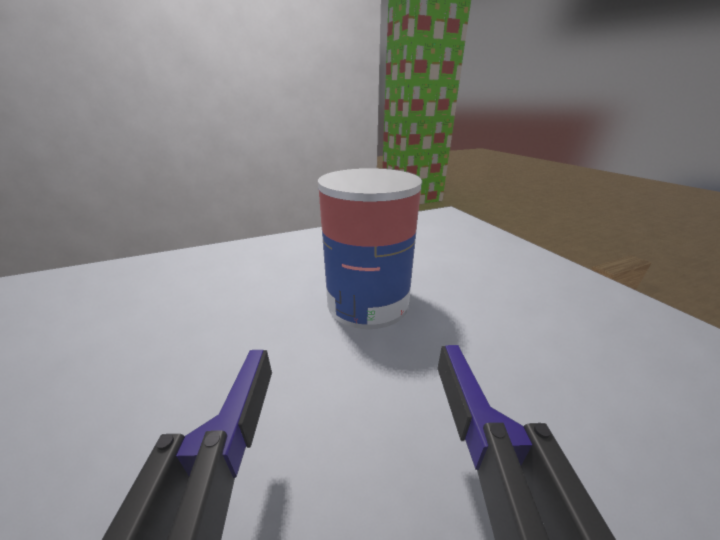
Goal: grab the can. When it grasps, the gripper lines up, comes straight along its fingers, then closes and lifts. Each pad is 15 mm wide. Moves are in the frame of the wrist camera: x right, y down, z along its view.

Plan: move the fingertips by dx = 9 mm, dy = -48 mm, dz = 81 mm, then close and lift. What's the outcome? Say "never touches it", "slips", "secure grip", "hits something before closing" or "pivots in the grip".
slips
